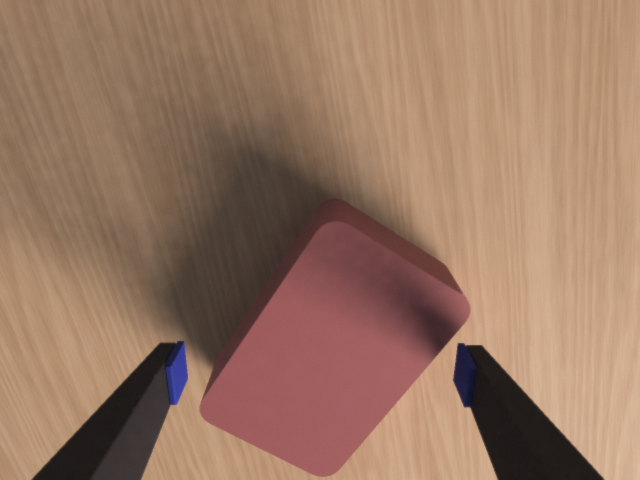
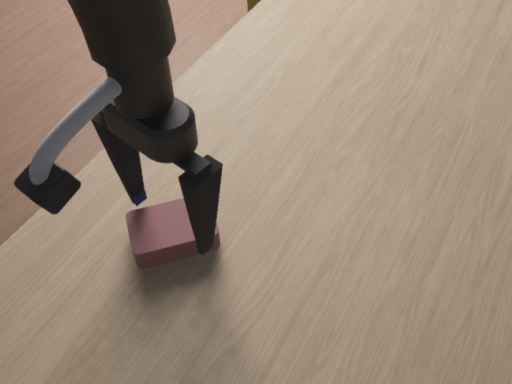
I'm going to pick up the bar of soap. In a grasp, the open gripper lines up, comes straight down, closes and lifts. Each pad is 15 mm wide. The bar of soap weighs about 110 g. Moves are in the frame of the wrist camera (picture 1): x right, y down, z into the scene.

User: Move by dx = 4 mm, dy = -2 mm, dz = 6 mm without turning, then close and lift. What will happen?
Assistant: It's held firmly, and lifts cleanly.
